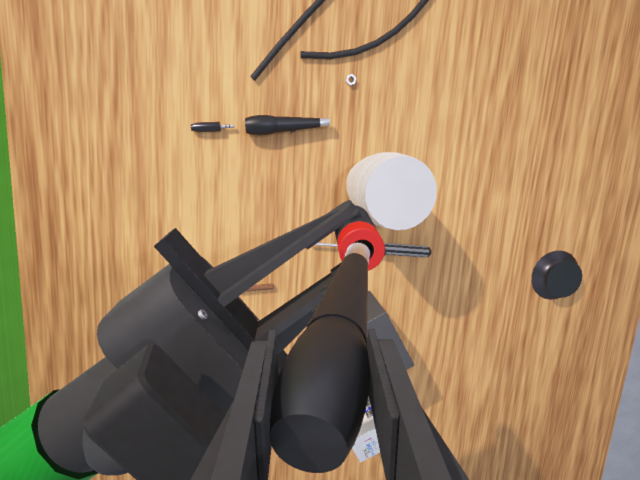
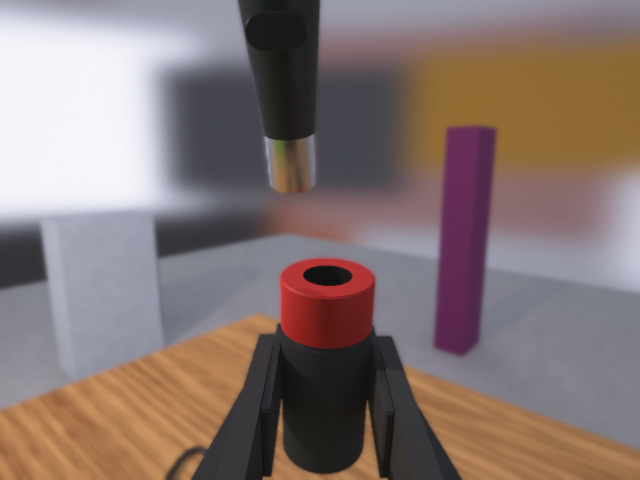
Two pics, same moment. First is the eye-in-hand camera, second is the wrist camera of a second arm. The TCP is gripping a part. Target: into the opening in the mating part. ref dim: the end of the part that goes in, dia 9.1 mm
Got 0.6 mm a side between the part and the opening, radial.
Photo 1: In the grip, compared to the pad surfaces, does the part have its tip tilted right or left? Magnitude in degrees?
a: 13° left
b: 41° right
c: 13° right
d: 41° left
c
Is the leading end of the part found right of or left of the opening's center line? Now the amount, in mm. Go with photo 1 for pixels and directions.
left, 1.8 mm
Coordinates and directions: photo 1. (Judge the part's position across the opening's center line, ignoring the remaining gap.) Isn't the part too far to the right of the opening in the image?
No
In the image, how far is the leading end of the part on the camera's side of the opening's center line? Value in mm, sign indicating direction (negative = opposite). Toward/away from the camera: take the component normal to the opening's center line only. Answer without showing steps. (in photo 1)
6.9
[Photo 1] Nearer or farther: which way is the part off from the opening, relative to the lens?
Nearer
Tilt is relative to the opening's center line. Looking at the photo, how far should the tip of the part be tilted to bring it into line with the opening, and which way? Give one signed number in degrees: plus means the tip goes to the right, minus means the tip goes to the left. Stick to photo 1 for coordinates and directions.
-14°
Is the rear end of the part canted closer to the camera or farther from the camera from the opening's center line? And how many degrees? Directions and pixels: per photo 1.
farther, 1°
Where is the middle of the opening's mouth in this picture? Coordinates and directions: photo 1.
(362, 250)
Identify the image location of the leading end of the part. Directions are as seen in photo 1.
(358, 253)
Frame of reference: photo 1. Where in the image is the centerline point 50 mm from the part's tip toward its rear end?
(338, 329)
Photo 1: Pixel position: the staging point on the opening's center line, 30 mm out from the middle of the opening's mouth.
(372, 278)
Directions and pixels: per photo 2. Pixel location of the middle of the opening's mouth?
(327, 275)
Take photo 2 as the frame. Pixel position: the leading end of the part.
(293, 183)
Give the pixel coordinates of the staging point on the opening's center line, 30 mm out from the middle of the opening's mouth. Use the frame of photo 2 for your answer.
(332, 126)
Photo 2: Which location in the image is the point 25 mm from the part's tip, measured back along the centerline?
(282, 40)
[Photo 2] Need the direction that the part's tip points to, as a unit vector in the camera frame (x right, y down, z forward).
[0.04, 0.84, 0.54]
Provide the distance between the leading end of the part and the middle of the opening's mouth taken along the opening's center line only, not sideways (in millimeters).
19.2 mm
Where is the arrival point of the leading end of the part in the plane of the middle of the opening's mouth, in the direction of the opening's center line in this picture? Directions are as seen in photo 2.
(293, 274)
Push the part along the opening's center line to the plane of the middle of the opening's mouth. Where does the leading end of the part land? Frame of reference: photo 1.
(353, 237)
